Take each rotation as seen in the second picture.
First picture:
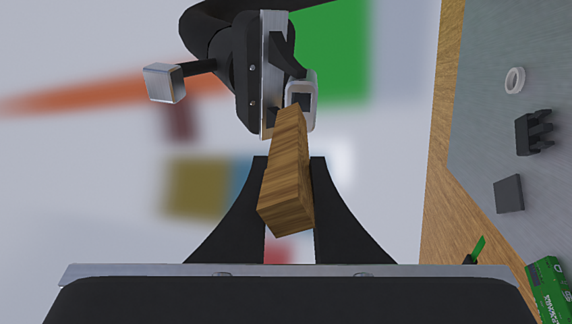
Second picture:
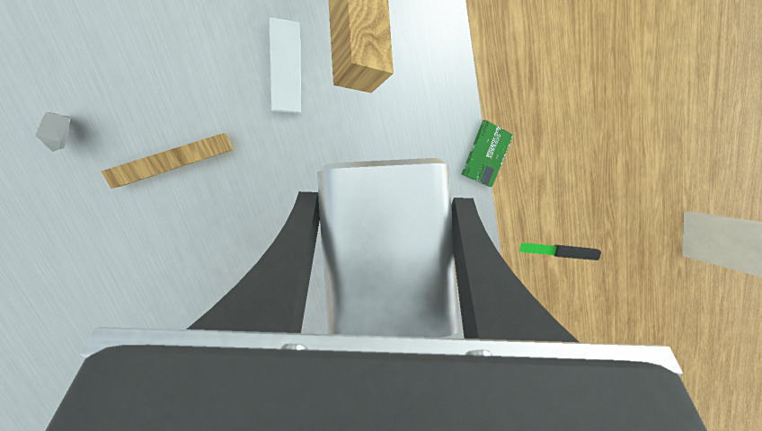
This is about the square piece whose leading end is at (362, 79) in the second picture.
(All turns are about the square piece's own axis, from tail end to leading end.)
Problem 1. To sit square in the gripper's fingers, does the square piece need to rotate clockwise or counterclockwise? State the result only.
counterclockwise
